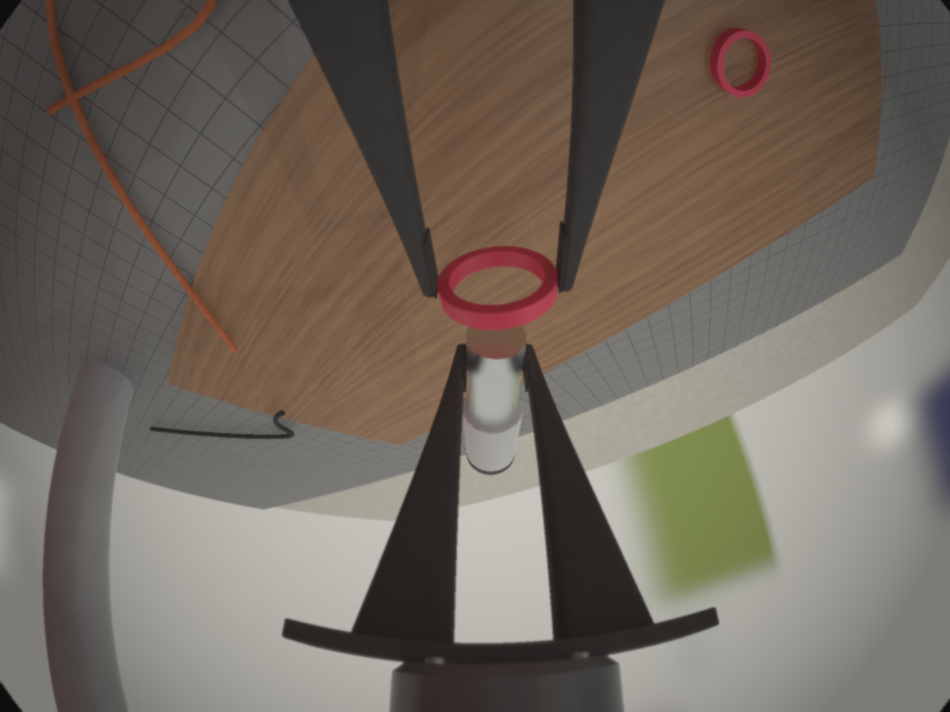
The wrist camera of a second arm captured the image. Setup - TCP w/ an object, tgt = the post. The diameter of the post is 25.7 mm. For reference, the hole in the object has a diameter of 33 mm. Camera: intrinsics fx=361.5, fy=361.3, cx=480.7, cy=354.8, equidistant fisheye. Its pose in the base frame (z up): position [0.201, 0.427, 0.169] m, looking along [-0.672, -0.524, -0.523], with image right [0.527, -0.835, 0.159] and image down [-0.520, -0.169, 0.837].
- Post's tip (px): (496, 336)
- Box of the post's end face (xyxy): [466, 315, 526, 359]
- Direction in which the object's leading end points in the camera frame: [0.12, 0.69, 0.71]
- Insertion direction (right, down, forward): [0.00, 0.65, 0.76]
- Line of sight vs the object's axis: 54 degrees
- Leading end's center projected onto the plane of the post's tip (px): (496, 345)

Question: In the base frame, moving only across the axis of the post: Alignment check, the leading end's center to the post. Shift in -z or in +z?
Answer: -z

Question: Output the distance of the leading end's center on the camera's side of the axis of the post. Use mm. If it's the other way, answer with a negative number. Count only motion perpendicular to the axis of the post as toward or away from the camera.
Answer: 5.4

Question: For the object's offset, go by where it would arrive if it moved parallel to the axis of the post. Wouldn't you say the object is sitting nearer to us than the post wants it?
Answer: Yes

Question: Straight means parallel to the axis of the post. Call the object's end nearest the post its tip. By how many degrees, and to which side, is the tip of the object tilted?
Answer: 7° to the right

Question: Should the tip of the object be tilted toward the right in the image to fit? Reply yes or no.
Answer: no

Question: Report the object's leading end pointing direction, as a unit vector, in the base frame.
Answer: [-0.78, -0.59, 0.22]

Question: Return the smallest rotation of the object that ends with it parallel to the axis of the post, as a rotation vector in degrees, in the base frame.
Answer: [2, -5, -6]

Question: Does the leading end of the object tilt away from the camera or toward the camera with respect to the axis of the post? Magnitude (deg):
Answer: Toward, 3 degrees

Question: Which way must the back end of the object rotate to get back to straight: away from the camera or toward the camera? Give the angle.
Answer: Toward the camera, 3°
